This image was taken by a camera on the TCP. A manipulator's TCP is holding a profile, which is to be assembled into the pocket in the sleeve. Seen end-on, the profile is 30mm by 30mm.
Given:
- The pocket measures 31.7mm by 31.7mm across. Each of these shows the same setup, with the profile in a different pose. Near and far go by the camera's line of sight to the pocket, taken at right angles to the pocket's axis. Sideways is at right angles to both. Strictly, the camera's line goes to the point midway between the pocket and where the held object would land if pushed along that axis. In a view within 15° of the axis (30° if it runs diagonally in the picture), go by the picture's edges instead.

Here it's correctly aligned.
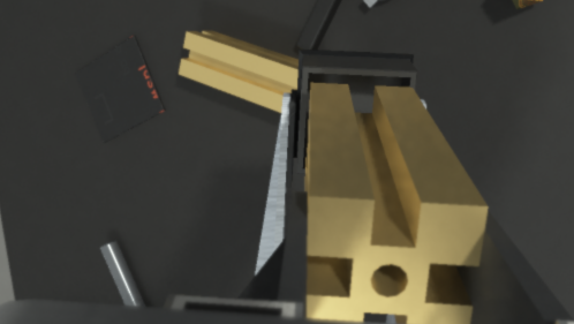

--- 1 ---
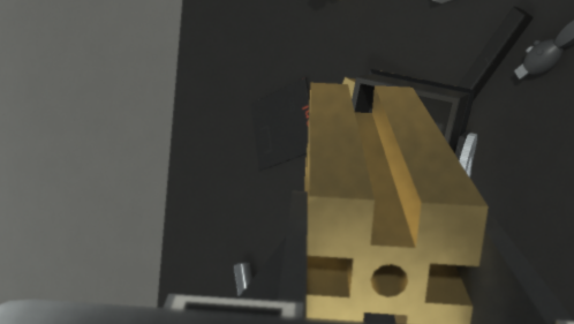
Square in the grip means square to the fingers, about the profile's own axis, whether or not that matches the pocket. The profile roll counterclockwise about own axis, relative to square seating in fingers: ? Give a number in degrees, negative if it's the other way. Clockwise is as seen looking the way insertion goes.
0.0
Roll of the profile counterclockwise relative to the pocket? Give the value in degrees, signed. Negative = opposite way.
6.2
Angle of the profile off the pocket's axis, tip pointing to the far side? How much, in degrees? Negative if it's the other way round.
14.0
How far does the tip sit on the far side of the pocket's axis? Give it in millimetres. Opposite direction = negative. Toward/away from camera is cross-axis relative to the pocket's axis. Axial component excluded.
2.0
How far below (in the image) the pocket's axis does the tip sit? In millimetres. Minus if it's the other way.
-6.4
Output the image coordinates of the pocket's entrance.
(395, 138)
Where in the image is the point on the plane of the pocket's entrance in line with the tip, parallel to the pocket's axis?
(382, 123)

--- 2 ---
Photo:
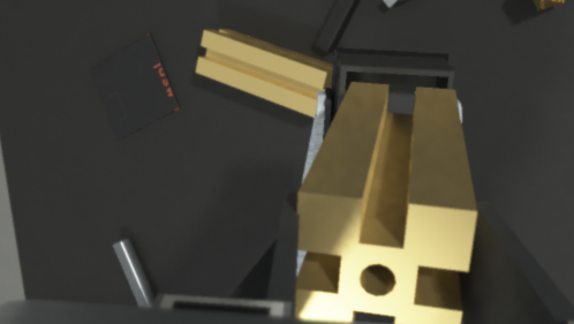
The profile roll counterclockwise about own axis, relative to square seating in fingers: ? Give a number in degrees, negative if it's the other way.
0.0
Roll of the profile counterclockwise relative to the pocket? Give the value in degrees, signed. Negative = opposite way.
0.5
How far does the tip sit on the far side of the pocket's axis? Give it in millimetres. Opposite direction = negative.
0.0
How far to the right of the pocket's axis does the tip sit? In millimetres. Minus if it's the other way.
0.2
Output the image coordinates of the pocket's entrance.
(392, 123)
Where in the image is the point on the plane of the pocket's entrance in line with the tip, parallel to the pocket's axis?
(392, 122)

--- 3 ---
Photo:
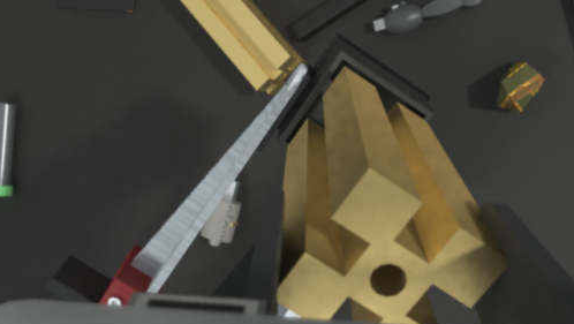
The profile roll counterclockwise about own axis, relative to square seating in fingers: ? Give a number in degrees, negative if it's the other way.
-31.2
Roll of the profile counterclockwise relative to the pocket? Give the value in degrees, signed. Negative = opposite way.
0.0
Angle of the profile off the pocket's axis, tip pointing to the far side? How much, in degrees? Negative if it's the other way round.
0.1
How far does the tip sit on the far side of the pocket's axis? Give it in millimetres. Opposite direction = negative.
-0.6
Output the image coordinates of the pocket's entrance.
(354, 128)
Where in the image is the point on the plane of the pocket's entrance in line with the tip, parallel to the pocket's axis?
(354, 126)

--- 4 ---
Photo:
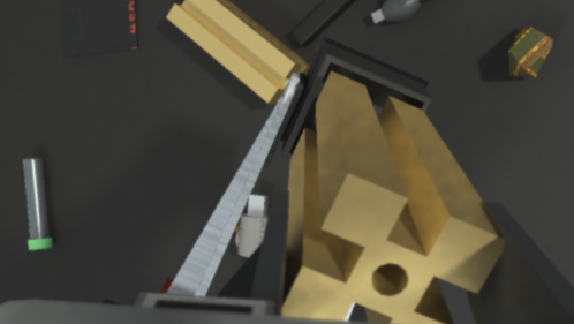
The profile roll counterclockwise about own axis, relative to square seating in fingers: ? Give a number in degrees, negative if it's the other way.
-20.7
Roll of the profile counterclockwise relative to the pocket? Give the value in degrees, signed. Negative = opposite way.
0.0
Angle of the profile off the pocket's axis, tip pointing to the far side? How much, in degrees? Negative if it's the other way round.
0.3
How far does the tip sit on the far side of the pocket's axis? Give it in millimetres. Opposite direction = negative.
0.1
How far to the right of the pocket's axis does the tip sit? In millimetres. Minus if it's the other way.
-0.5
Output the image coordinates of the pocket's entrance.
(355, 128)
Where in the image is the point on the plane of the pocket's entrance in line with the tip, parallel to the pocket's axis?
(354, 128)

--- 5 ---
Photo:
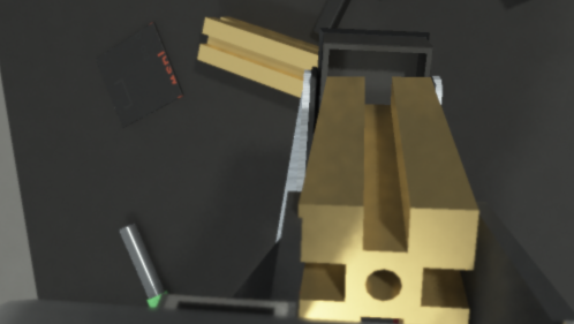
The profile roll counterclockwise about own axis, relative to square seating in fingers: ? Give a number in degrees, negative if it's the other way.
3.2
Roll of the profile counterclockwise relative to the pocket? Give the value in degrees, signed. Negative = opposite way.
3.1
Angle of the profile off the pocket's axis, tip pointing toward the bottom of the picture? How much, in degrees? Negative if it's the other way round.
-1.6
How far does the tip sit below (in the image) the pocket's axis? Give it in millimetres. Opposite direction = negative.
2.4
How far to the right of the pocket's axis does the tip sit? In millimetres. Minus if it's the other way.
-0.6
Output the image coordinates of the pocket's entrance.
(373, 98)
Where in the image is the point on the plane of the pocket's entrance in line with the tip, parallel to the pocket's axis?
(371, 105)

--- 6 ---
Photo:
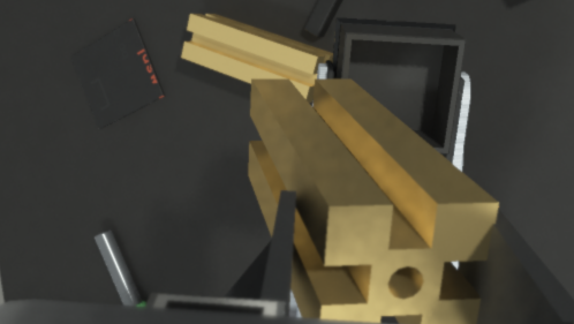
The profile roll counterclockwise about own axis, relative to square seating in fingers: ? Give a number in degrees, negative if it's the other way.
-0.1
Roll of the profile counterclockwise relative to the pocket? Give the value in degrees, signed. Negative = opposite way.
1.1
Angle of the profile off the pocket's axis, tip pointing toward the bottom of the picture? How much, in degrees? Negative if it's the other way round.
-1.5
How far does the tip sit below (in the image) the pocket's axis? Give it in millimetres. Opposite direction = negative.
9.1
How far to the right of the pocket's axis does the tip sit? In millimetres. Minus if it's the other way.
-30.2
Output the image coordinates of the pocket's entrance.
(398, 95)
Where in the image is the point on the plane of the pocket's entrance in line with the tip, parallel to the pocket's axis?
(298, 122)

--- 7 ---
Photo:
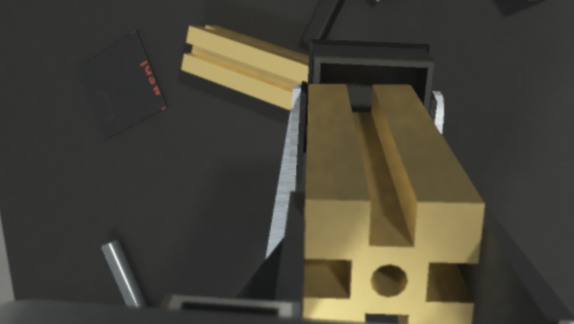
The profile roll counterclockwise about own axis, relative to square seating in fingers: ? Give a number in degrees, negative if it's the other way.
2.2
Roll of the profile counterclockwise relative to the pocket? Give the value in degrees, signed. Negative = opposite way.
2.2
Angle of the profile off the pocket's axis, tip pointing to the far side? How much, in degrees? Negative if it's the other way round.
-0.1
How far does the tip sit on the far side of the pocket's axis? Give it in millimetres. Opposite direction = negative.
3.3
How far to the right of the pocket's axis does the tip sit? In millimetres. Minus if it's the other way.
-4.8
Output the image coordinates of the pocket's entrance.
(369, 117)
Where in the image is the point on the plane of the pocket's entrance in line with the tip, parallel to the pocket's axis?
(356, 131)
